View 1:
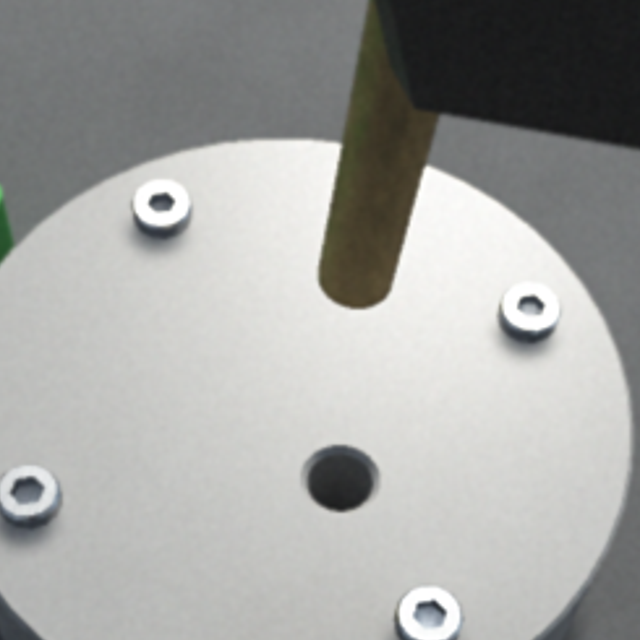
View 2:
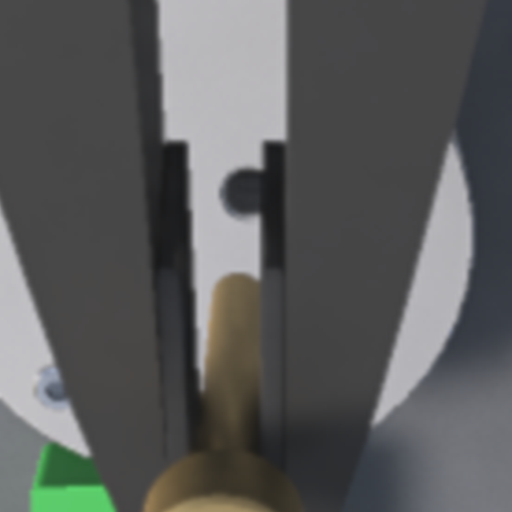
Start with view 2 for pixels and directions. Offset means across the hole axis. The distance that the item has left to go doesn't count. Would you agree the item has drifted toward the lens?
No
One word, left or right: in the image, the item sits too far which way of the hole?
left
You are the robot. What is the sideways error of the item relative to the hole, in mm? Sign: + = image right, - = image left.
-1 mm
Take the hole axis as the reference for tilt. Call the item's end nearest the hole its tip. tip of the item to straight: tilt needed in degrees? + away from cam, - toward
-5°
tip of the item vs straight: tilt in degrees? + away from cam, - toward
+5°
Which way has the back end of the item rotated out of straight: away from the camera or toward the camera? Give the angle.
Toward the camera, 5°
